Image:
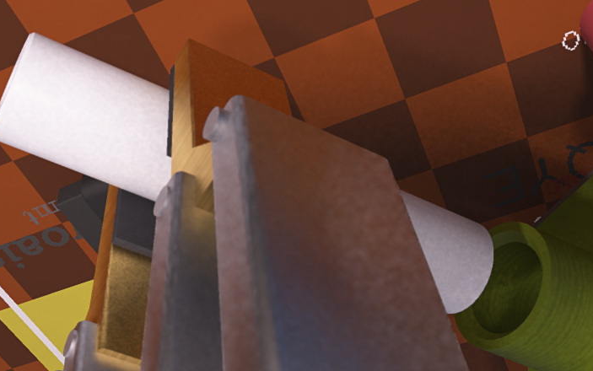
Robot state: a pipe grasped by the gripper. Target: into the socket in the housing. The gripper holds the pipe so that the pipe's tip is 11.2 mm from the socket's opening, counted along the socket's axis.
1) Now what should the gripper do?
It's lined up and straight, so guide it straight in.
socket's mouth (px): (498, 284)
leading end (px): (458, 267)
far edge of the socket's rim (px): (470, 272)
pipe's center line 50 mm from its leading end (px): (260, 186)
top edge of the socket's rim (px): (516, 240)
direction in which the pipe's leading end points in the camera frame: [0.89, 0.37, 0.27]
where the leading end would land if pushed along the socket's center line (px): (498, 283)
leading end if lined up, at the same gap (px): (458, 267)
